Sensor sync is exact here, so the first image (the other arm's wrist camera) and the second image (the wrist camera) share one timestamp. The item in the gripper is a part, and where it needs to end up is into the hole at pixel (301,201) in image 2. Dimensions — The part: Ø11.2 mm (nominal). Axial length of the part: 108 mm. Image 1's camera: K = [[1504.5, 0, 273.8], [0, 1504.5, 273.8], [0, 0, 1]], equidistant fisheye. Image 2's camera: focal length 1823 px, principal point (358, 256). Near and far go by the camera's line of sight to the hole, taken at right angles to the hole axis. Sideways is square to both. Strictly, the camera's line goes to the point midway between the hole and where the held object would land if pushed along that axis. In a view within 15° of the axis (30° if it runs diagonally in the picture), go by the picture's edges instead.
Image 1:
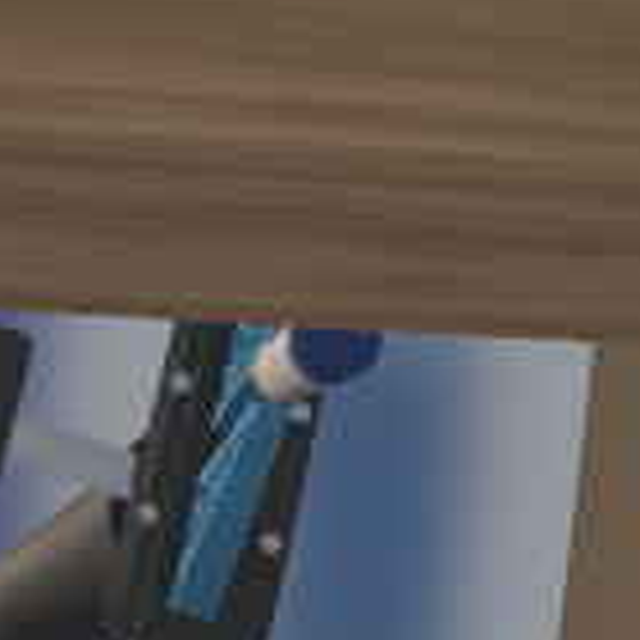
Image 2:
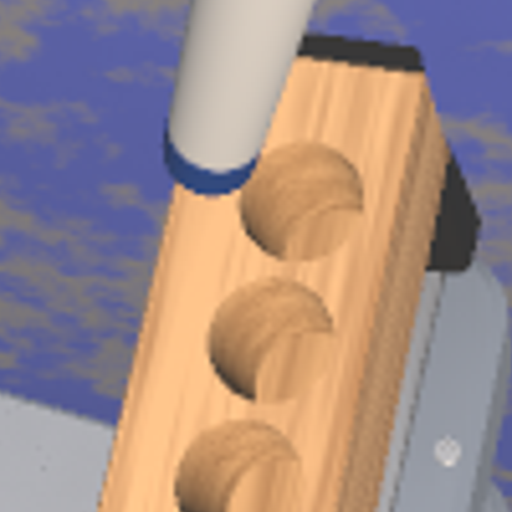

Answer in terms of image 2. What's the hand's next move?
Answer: Swing the part's tail end 18° to the left, pivoting on its leading end. Move the part 3.6 mm to the right and 6.8 mm toward the top of the picture. Then slide it straight in.
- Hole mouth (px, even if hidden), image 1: (480, 171)
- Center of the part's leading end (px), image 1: (338, 336)
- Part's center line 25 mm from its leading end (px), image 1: (316, 350)
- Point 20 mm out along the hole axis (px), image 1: (434, 253)
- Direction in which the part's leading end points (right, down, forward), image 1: [0.08, -0.12, -0.99]
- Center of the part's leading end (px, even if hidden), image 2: (209, 153)
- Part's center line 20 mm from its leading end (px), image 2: (226, 94)
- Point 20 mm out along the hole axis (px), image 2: (274, 155)
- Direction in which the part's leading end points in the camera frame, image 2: [-0.16, 0.26, 0.95]
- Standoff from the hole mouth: 41.4 mm
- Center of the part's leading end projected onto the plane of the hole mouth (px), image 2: (275, 248)
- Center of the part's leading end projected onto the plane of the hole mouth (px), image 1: (412, 184)
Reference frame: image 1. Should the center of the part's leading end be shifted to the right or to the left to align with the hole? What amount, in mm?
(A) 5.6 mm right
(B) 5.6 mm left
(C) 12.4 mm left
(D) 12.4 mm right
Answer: A
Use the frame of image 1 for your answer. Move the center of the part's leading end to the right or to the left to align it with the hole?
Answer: Right
